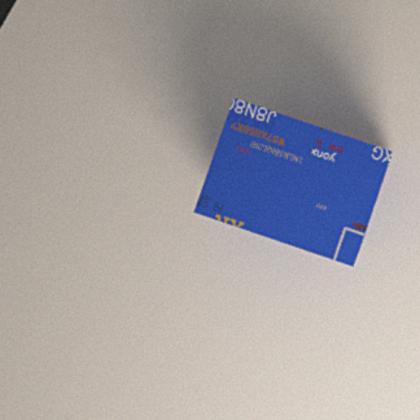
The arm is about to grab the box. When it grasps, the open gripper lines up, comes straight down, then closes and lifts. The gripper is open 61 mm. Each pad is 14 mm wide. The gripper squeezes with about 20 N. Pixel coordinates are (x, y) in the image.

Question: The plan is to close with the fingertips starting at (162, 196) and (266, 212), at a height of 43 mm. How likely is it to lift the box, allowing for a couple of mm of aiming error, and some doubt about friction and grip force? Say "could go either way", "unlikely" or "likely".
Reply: unlikely
